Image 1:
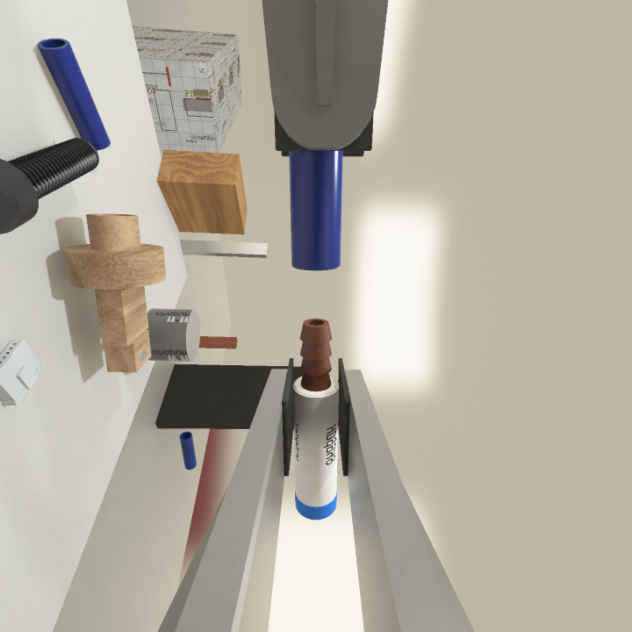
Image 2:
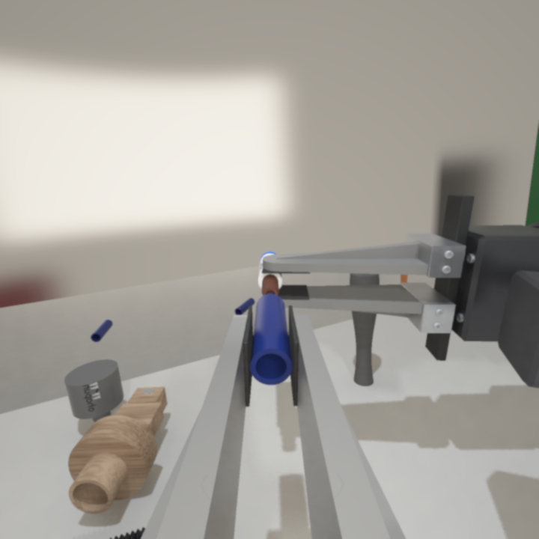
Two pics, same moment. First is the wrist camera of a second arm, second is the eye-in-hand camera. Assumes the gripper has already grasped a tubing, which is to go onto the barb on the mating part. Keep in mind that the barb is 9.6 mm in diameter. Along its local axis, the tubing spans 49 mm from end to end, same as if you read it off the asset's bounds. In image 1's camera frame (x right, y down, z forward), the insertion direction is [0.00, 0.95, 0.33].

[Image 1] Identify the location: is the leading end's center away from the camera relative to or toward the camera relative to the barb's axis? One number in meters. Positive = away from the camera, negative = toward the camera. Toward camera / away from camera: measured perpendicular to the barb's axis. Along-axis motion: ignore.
0.000
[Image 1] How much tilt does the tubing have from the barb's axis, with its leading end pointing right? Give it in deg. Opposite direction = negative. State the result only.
0
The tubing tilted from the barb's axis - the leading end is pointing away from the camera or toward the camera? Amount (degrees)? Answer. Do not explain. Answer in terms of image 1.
0°
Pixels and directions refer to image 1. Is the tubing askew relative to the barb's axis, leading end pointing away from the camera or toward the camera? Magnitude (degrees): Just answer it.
0°
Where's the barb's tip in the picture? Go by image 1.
[316, 322]
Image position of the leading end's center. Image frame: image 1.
[316, 265]
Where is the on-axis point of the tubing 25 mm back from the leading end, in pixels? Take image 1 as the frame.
[316, 168]
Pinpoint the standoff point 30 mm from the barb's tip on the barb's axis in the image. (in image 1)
[316, 216]
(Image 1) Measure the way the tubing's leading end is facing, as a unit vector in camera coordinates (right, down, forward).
[0.00, 0.95, 0.33]
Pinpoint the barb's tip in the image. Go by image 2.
[270, 294]
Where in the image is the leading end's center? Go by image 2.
[270, 306]
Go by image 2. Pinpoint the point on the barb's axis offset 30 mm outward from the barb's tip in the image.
[270, 319]
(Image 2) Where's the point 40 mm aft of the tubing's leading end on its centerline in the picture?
[270, 352]
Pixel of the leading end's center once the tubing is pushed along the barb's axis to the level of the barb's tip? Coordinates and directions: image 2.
[270, 294]
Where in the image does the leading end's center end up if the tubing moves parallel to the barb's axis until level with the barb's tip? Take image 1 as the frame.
[316, 322]
